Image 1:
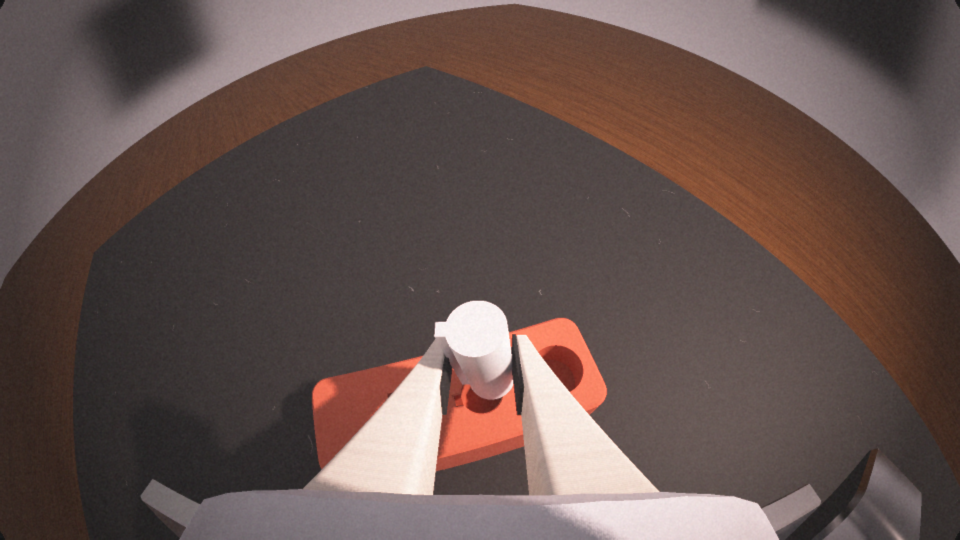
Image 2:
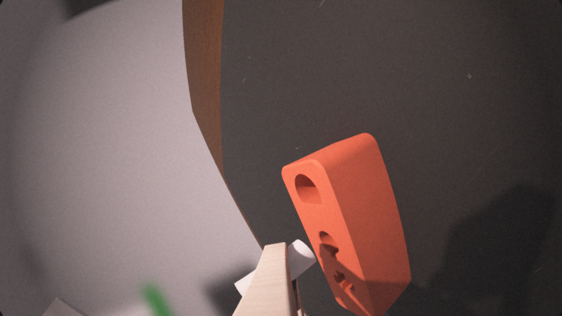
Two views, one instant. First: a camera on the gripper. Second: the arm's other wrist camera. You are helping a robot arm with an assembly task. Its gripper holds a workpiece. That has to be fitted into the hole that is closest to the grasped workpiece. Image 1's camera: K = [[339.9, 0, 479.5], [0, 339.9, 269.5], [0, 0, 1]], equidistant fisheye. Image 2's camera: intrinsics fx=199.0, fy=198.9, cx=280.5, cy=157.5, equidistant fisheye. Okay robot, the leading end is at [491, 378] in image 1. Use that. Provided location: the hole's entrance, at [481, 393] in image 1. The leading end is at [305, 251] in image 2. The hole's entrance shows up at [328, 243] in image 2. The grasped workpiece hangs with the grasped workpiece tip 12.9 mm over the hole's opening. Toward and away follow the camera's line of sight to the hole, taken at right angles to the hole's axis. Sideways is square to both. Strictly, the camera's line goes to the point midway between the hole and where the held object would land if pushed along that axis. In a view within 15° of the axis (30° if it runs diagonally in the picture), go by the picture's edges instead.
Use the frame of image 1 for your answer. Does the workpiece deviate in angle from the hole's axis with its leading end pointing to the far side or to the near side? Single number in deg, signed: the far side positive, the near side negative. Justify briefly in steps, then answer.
If it were straight, the workpiece would be seen about 20° from end-on
It's seen about 20° from end-on
Its back end leans 20 - 20 = 0°
Answer: 0
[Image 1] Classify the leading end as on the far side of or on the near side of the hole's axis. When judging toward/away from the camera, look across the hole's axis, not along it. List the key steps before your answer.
Image 1: leading end at [491, 378], hole at [481, 393]
Image 2: leading end at [305, 251], hole at [328, 243]
Let g be the gap along the axis, d the offset away from image 1's camera, and s the offset to the right in image 1
s ≈ 3.8 mm
In image 1 it looks 4.8 mm out along the axis: 0.3 g + 0.95 d - 0.05 s = 4.8
In image 2 it looks 10.9 mm out along the axis: 0.91 g + 0.28 d - 0.31 s = 10.9
Solving: g = 12.9 mm, d = 1.2 mm
Answer: far side
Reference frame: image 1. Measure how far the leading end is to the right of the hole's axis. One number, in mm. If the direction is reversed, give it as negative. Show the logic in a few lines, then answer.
Leading end at [491, 378], hole at [481, 393]
Gap along the axis ≈ 12.9 mm
Pushed straight in, it lands at [491, 390]
Its miss has a component of 10.6 px right
Scale that way ≈ 2.77 px/mm
Offset = 10.6 / 2.77 = 3.8 mm
Answer: 3.8
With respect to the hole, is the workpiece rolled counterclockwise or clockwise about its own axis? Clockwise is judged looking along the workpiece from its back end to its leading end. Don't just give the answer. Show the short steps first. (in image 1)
Across its leading end, its midline runs from [466, 378] to [517, 376]
Matched to the hole, that would run from [466, 386] to [516, 369]
So it's rolled about 17° clockwise
Answer: clockwise
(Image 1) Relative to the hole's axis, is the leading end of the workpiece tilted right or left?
right
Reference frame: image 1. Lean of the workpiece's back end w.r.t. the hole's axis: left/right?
left
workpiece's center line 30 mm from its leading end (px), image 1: [479, 340]
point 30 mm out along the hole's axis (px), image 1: [478, 361]
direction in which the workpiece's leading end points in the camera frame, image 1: [0.13, 0.60, 0.79]
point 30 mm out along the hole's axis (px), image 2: [280, 275]
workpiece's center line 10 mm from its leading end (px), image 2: [290, 263]
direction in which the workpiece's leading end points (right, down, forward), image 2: [0.78, -0.46, 0.42]
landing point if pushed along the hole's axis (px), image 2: [325, 237]
